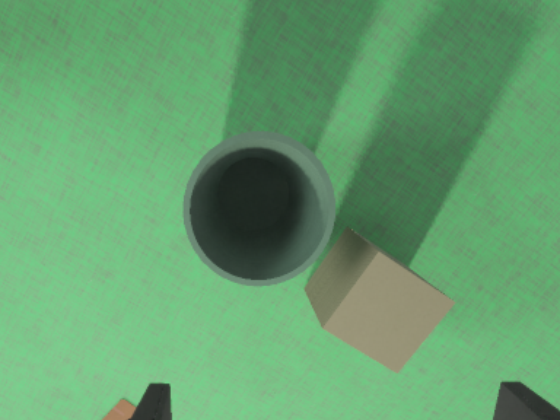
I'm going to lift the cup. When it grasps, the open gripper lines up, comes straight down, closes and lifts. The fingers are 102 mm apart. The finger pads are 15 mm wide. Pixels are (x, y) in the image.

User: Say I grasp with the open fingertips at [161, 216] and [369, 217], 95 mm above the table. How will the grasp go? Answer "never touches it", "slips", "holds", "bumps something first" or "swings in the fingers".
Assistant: never touches it
